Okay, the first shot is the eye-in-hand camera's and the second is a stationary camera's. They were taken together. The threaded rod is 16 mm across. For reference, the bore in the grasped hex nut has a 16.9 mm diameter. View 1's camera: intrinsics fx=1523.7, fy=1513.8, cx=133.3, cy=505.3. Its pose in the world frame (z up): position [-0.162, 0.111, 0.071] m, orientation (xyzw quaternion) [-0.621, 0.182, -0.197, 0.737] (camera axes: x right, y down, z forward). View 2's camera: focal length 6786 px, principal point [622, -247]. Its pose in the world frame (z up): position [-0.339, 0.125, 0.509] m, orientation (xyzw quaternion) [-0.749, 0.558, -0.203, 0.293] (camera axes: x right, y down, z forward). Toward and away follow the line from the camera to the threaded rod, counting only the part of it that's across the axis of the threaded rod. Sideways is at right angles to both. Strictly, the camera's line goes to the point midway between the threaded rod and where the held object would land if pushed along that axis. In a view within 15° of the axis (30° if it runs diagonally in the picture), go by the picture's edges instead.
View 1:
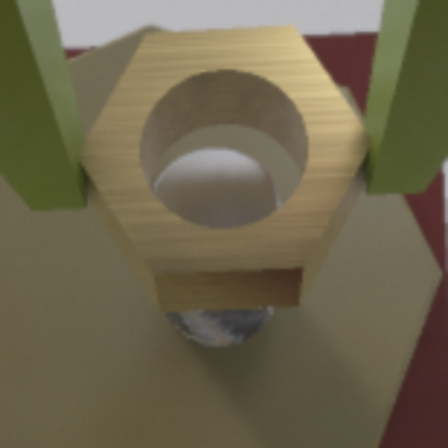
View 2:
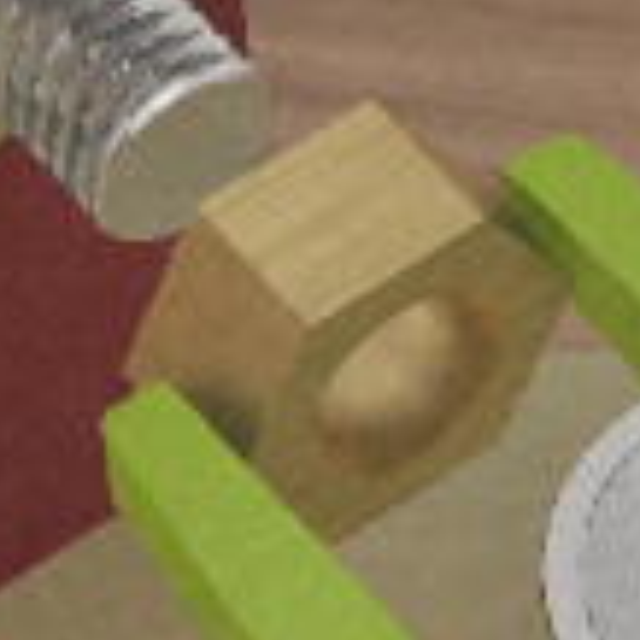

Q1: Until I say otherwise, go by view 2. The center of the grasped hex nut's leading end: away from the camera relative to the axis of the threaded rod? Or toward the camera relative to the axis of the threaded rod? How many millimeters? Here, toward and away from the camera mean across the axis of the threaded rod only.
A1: 2.8 mm away
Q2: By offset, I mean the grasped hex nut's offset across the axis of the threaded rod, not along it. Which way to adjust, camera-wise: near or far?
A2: Near.
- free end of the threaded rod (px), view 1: [214, 209]
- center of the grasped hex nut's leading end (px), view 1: [225, 197]
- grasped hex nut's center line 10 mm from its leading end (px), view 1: [224, 162]
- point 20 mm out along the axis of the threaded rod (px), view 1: [210, 140]
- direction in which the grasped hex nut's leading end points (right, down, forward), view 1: [0.07, 0.16, 0.98]
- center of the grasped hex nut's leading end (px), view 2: [291, 263]
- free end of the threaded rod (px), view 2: [188, 159]
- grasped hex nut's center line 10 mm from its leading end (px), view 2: [376, 352]
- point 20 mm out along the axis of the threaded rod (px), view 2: [355, 337]
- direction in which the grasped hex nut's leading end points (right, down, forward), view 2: [-0.61, -0.58, 0.54]
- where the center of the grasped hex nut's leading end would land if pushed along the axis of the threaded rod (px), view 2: [206, 172]
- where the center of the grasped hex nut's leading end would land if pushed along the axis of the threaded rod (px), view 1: [226, 229]
